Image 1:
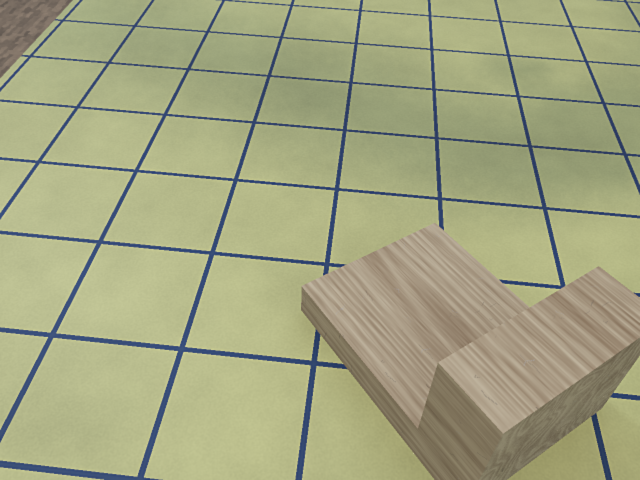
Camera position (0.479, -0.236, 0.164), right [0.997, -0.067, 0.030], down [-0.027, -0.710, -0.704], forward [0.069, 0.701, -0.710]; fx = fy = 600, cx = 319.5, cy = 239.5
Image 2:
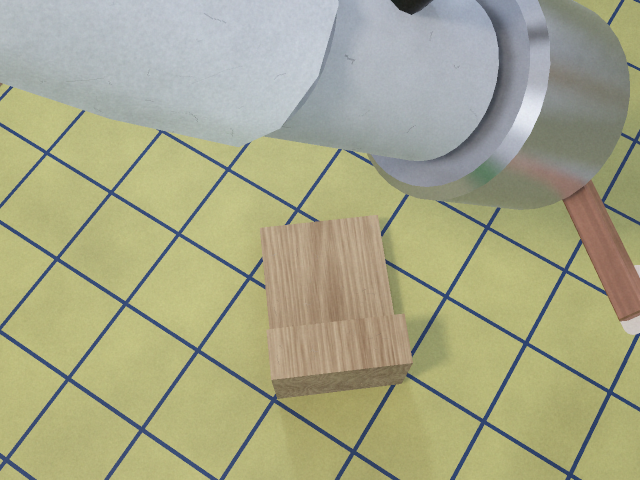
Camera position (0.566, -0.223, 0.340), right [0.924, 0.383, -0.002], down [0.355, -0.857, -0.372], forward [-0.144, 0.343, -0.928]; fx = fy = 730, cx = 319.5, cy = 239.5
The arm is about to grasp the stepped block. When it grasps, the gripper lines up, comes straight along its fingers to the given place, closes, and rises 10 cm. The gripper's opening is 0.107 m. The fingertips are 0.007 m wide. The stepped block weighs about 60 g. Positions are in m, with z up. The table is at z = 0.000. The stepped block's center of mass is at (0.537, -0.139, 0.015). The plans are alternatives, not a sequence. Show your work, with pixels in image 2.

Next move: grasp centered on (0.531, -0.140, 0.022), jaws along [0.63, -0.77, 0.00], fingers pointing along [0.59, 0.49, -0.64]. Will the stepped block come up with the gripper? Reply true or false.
Open fingertips: (287, 213) and (356, 433)
Their height above the table: 0.022 m
Way in: clear.
The fingers overlap it by 0.037 m from their tips.
Width at the pads: 0.026 m
Once gripped, the pads press on it head-on.
Weight: about 60 g
Center of mass: (332, 323)
The pads can hold that.
Answer: true

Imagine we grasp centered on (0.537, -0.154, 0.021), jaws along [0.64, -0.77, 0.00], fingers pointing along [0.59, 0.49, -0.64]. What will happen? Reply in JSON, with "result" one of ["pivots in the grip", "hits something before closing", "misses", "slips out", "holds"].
Open fingertips: (286, 243) and (357, 470)
Their height above the table: 0.021 m
Way in: clear.
The fingers overlap it by 0.034 m from their tips.
Width at the pads: 0.024 m
Once gripped, the pads press on it head-on.
Weight: about 60 g
Center of mass: (332, 323)
The pads can hold that.
Answer: {"result": "holds"}

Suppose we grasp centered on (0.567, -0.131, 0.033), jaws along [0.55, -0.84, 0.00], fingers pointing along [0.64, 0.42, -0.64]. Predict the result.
Open fingertips: (377, 210) and (433, 445)
Their height above the table: 0.033 m
Way in: clear.
The fingers overlap it by 0.024 m from their tips.
Width at the pads: 0.021 m
Once gripped, the pads press on it head-on.
Weight: about 60 g
Center of mass: (332, 323)
The pads can hold that.
Answer: It's held firmly, and lifts cleanly.

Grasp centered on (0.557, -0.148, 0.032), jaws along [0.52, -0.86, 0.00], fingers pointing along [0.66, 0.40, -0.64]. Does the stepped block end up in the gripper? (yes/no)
Open fingertips: (348, 235) and (392, 479)
Their height above the table: 0.032 m
Way in: clear.
The fingers overlap it by 0.025 m from their tips.
Width at the pads: 0.021 m
Once gripped, the pads press on it head-on.
Weight: about 60 g
Center of mass: (332, 323)
The pads can hold that.
Answer: yes
